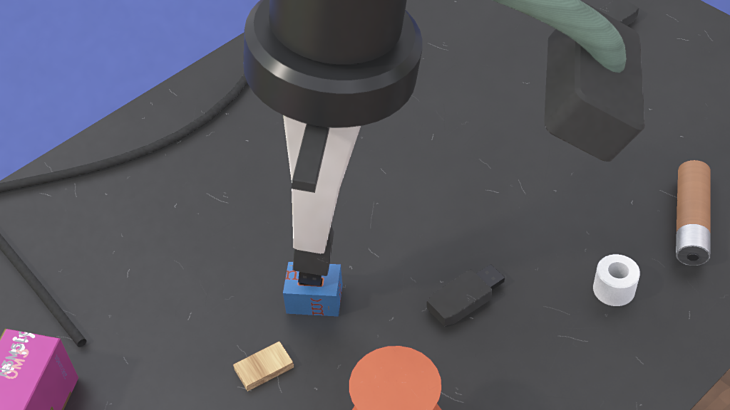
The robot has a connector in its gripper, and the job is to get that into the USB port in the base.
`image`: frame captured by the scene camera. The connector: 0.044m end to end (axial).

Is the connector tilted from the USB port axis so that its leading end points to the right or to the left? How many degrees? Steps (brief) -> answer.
Leading end at [309, 281]
20 mm back along its center line: [312, 257]
If it were straight, that would be at [306, 258]
The difference has a component of 5.8 px to the right
At about 1.91 px/mm, that's 5.8 / 1.91 = 3.0 mm
Its top leans asin(3.0 / 20) = 9° that way, so its leading end points to the left
So: 9° left
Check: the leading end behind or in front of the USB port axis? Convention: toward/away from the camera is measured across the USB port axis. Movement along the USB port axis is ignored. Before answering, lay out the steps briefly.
Leading end at [309, 281], USB port at [310, 281]
Gap along the axis ≈ 2.3 mm
Pushed straight in, it lands at [309, 283]
Its miss has a component of 2.3 px toward the viewer
Scale that way ≈ 1.49 px/mm
Offset = 2.3 / 1.49 = 1.5 mm
So: in front
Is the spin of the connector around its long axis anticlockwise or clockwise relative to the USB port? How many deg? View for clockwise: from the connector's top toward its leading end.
2° clockwise
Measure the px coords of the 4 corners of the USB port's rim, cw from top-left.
[299, 277], [322, 278], [321, 285], [298, 284]
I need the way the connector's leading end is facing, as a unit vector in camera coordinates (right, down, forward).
[-0.11, 0.68, 0.73]
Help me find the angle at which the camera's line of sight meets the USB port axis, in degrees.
37
